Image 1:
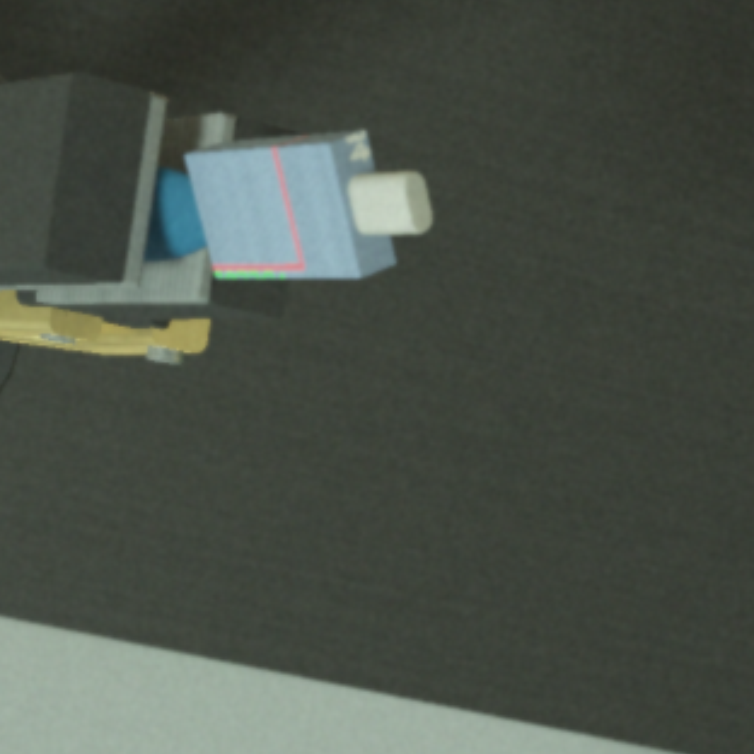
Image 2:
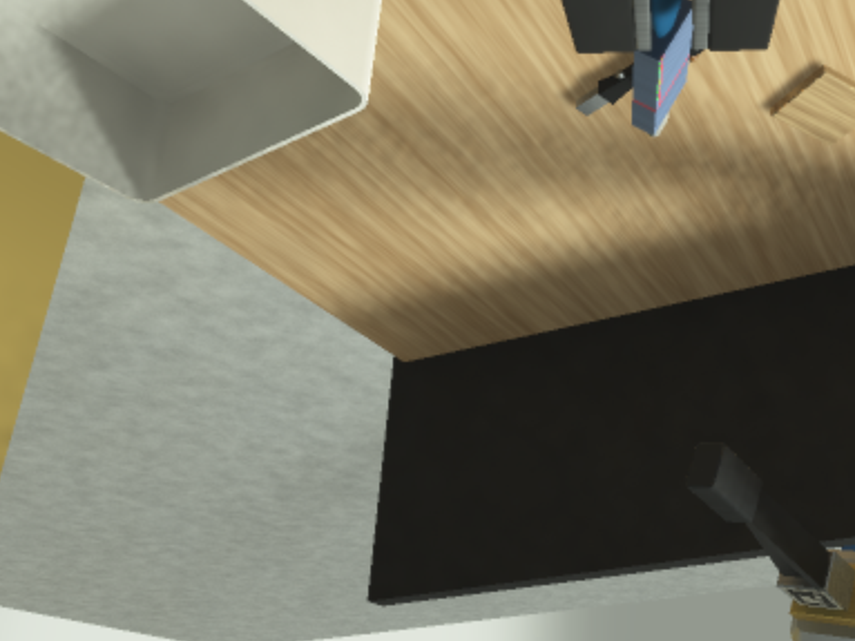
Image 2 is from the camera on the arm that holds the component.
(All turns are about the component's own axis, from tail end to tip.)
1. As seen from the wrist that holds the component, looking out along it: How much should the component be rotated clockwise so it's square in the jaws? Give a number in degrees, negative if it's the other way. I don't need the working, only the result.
-28.2
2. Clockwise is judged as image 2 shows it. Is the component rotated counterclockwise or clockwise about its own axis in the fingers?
Clockwise
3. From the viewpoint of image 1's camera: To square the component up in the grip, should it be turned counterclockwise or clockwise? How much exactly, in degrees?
28.2° clockwise
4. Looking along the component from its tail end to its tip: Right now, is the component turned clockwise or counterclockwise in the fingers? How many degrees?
28.2° clockwise
